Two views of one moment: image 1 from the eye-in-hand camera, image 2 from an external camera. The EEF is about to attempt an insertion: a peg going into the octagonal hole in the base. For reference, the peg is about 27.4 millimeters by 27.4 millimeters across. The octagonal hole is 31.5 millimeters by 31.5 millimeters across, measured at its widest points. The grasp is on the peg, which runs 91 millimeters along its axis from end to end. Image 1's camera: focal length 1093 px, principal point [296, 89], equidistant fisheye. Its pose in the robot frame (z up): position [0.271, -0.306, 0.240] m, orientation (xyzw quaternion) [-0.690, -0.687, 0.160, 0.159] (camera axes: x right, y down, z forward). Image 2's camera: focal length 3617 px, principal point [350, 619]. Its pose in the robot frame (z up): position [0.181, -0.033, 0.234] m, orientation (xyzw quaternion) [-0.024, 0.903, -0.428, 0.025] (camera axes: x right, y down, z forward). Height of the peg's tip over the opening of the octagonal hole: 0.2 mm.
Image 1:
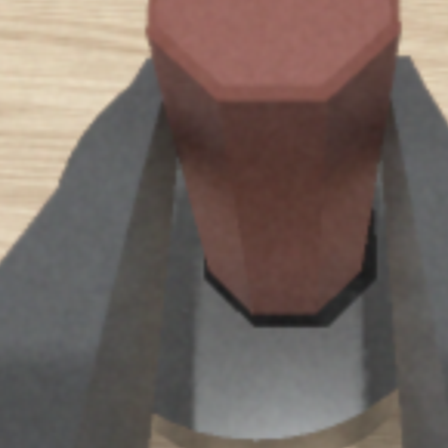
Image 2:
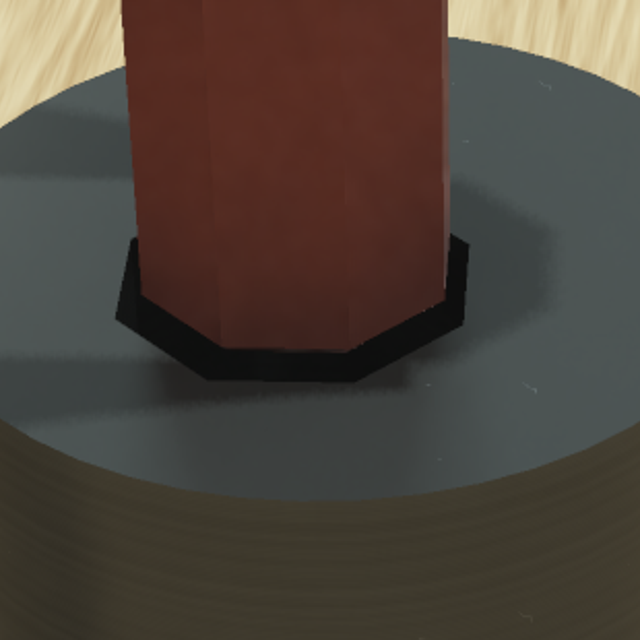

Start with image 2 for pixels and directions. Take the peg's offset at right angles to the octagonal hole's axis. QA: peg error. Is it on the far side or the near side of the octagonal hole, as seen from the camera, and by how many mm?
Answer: Far side, 1.0 mm

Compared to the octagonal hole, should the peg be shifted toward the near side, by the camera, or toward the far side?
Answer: Toward the near side, 1.0 mm.

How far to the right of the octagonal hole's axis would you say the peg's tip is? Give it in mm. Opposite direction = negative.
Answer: 0.4

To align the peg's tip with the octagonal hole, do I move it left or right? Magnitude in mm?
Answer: left, 0.4 mm

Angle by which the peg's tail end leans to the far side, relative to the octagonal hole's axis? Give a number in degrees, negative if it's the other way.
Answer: 0
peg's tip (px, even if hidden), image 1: [284, 242]
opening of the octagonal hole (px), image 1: [290, 244]
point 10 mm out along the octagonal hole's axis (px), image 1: [290, 227]
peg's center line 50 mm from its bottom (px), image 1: [279, 132]
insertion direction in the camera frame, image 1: [0.00, 0.44, 0.90]
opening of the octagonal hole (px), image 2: [294, 281]
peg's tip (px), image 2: [298, 273]
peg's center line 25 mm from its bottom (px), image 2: [288, 34]
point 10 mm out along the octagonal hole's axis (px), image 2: [290, 188]
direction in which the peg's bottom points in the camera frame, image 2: [0.02, 0.77, 0.63]
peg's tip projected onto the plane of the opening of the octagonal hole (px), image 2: [298, 274]
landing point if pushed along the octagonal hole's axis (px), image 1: [284, 243]
